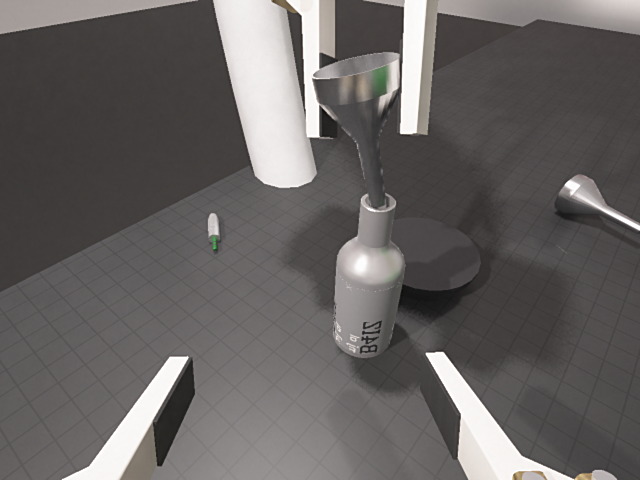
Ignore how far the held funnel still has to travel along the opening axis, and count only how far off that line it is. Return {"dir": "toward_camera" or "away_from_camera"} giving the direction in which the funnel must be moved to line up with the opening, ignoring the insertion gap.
{"dir": "away_from_camera"}
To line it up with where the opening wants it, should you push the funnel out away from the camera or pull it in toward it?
Push out
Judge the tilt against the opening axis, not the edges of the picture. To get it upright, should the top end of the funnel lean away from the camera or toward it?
toward
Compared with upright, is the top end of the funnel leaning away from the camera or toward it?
away
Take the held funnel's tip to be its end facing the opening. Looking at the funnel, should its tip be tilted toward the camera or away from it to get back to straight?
away
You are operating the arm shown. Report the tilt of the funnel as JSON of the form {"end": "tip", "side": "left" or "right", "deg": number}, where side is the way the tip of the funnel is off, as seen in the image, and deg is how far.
{"end": "tip", "side": "right", "deg": 15}
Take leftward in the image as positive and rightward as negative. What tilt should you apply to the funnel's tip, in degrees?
15°
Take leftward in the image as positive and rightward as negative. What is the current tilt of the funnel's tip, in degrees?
-15°
